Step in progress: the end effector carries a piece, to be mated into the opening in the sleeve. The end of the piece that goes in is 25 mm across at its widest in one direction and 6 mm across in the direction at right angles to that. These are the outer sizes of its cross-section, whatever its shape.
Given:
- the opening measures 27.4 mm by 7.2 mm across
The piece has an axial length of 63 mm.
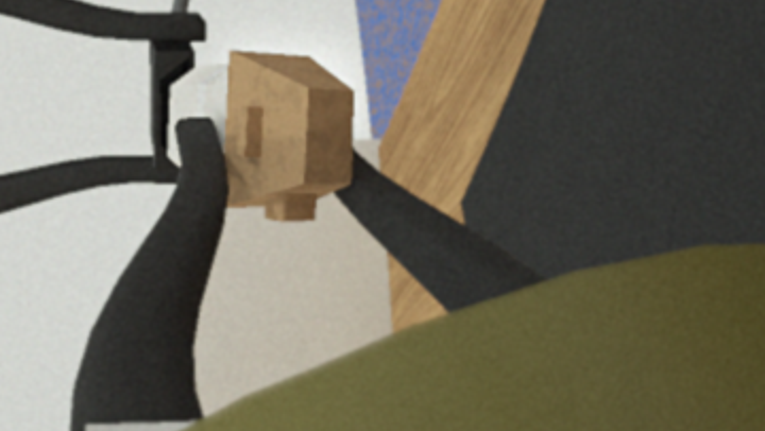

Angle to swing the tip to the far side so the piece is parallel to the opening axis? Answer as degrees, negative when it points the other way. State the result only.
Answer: -9
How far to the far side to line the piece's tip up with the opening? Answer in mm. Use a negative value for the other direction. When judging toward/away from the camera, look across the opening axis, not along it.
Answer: 1.9
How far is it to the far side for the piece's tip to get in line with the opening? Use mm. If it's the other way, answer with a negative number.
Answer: 1.9
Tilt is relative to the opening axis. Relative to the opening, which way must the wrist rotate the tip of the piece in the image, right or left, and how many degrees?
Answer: Right, 19 degrees
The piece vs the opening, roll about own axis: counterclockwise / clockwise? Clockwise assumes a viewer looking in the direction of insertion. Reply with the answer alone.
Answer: Clockwise
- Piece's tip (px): (181, 121)
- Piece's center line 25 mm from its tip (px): (227, 126)
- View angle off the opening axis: 16°
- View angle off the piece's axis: 21°
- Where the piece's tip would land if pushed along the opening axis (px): (176, 104)
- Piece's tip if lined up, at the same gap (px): (179, 130)
